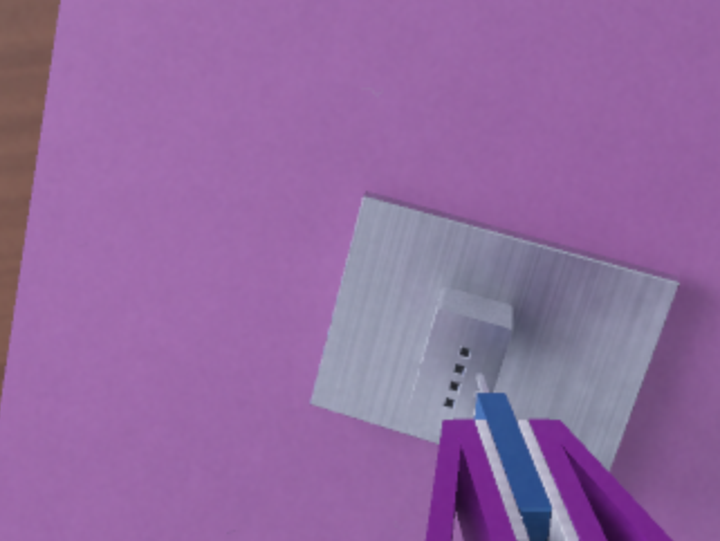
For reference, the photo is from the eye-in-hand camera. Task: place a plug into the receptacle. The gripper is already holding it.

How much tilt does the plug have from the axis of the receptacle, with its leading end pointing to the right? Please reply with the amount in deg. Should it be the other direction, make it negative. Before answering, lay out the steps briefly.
Leading end at [476, 401]
10 mm back along its center line: [492, 444]
If it were straight, that would be at [473, 435]
The difference has a component of 20.0 px to the right
At about 8.38 px/mm, that's 20.0 / 8.38 = 2.4 mm
Its rear end leans asin(2.4 / 10) = 14° that way, so its leading end points to the left
So: -14

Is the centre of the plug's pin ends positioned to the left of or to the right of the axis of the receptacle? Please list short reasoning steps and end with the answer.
Leading end at [476, 401], receptacle at [456, 378]
Gap along the axis ≈ 1.7 mm
Pushed straight in, it lands at [477, 396]
Its miss has a component of 22.8 px to the right
Scale that way ≈ 7.69 px/mm
Offset = 22.8 / 7.69 = 3.0 mm
So: right

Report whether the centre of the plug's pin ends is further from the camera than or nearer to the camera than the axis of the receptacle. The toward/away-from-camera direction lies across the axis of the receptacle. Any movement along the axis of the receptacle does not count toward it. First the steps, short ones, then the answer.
Leading end at [476, 401], receptacle at [456, 378]
Gap along the axis ≈ 1.7 mm
Pushed straight in, it lands at [477, 396]
Its miss has a component of 14.5 px further from the camera
Scale that way ≈ 6.93 px/mm
Offset = 14.5 / 6.93 = 2.1 mm
So: further

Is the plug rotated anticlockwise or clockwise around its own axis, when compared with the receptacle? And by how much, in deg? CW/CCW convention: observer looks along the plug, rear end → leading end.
anticlockwise, 12 degrees

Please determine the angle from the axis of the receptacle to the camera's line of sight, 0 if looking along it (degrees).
23 degrees

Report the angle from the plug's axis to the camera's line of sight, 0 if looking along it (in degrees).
33 degrees

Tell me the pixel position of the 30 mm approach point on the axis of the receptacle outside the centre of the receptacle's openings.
[439, 489]

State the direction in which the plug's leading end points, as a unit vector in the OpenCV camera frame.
[0.01, -0.38, 0.92]
